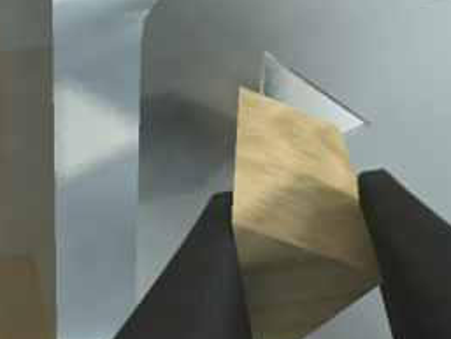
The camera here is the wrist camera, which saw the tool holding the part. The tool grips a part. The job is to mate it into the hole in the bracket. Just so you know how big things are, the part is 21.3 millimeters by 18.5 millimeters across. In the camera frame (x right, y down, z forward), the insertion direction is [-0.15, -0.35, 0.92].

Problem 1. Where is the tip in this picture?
[278, 133]
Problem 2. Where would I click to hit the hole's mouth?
[297, 120]
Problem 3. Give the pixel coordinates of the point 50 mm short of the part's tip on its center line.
[286, 220]
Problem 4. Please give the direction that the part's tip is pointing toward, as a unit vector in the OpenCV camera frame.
[-0.04, -0.43, 0.90]
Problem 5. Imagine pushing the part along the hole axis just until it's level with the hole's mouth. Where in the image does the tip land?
[272, 125]
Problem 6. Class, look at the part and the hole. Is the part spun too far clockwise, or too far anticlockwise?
anticlockwise
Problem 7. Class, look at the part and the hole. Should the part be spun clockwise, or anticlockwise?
clockwise
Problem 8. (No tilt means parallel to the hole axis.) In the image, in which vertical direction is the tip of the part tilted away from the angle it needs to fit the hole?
Up
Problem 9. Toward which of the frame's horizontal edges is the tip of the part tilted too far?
Toward the top edge
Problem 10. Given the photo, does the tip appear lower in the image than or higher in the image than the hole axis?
Lower
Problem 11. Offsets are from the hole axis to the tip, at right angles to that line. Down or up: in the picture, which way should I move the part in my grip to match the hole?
up
